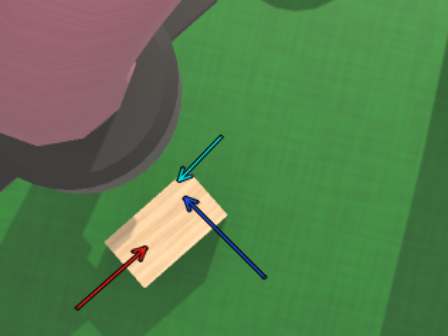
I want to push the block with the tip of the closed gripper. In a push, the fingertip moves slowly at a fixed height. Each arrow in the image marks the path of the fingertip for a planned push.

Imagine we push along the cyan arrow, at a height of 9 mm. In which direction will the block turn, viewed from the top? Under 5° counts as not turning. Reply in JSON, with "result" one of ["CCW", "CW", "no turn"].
{"result": "CCW"}
